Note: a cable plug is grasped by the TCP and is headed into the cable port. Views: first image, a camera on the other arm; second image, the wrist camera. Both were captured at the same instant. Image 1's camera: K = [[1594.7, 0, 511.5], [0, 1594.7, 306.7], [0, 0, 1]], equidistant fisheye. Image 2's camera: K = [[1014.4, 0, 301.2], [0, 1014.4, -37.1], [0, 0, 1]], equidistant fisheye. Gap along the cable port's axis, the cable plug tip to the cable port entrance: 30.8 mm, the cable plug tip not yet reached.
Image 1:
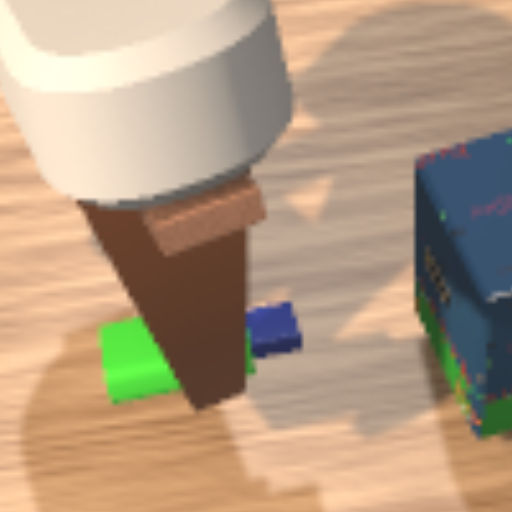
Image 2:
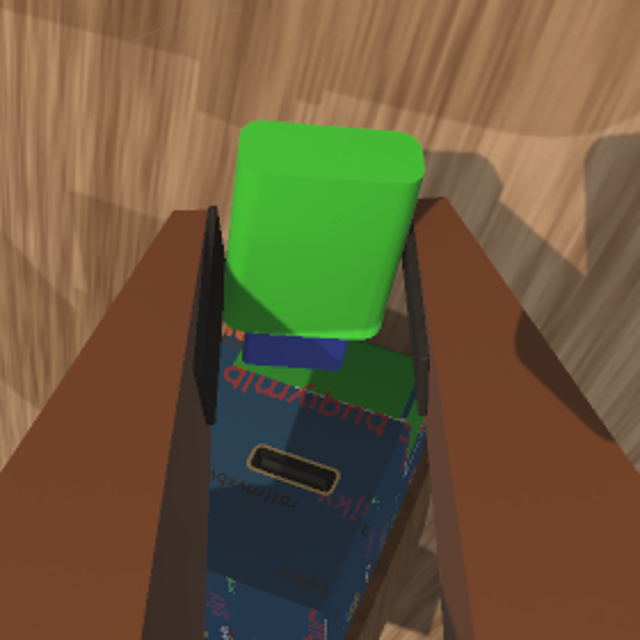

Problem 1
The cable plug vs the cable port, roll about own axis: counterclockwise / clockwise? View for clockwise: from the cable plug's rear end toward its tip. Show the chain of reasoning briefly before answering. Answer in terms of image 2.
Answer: Across its tip, its midline runs from (242, 353) to (341, 359)
Matched to the cable port, that would run from (246, 337) to (338, 374)
So it's rolled about 23° counterclockwise
So: Counterclockwise
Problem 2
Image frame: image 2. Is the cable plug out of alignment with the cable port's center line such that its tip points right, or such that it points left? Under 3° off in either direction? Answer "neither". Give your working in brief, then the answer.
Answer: Tip at (292, 356)
30 mm back along its center line: (320, 211)
If it were straight, that would be at (291, 201)
The difference has a component of 29.5 px right
At about 8.69 px/mm, that's 29.5 / 8.69 = 3.4 mm
Its rear end leans asin(3.4 / 30) = 7° that way, so its tip points left
So: Left
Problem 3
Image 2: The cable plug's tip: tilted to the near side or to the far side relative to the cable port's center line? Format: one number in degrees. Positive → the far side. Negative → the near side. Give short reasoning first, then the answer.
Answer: If it were straight, the cable plug would be seen about 37° from end-on
It's seen about 35° from end-on
Its rear end leans 37 - 35 = 2° to the near side, so its tip points to the far side
So: 2
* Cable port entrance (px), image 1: (438, 279)
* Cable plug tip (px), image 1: (297, 324)
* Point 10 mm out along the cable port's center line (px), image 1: (392, 294)
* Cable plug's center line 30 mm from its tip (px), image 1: (152, 355)
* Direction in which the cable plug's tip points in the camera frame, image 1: [0.96, -0.20, 0.20]
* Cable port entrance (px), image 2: (293, 469)
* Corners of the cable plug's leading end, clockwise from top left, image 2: (242, 341), (341, 347), (341, 371), (241, 365)
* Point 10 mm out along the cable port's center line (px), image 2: (292, 436)
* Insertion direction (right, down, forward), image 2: [0.00, 0.86, 0.51]
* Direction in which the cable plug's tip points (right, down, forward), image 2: [-0.12, 0.83, 0.55]
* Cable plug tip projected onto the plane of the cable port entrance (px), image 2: (293, 469)
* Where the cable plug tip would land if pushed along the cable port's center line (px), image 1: (438, 279)
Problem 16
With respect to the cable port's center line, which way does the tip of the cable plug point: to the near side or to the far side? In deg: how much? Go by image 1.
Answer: Near side, 4°
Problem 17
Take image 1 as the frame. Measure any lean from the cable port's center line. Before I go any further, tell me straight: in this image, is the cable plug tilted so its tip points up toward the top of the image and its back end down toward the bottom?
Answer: No
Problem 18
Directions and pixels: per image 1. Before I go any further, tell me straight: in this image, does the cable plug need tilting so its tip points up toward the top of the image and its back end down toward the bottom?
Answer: Yes
